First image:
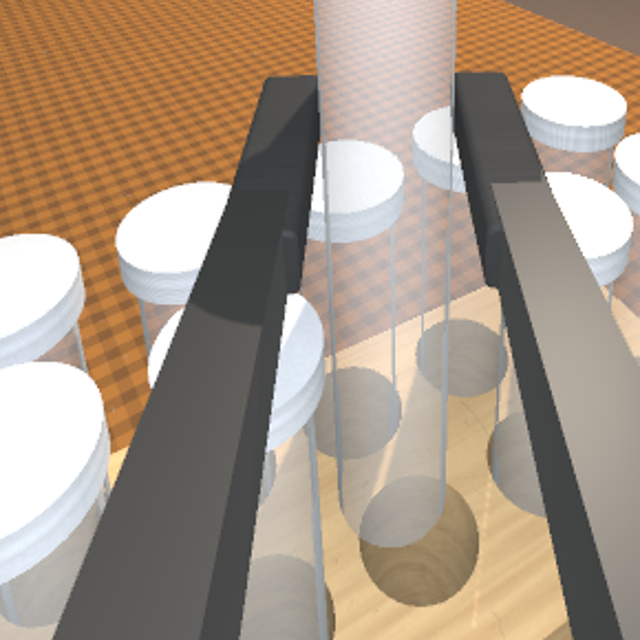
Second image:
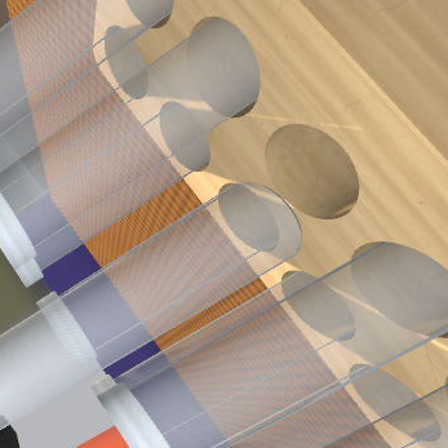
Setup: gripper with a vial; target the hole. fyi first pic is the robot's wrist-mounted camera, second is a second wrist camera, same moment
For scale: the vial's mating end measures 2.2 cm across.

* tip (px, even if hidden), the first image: (392, 492)
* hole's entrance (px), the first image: (419, 535)
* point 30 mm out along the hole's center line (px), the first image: (419, 430)
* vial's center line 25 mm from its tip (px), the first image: (390, 402)
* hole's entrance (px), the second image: (307, 173)
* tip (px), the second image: (267, 218)
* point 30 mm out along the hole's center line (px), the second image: (190, 246)
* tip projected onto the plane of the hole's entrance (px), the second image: (307, 193)
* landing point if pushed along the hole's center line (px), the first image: (392, 526)
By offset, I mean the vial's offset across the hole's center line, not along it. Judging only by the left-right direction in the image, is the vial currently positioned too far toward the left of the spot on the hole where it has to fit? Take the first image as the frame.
Yes
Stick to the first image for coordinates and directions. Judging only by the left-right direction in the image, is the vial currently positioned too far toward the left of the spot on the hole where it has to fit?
Yes
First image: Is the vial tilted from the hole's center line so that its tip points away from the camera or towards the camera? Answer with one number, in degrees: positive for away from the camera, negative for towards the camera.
0.0
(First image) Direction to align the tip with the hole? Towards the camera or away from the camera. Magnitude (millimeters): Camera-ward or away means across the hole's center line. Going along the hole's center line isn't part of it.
2 mm towards
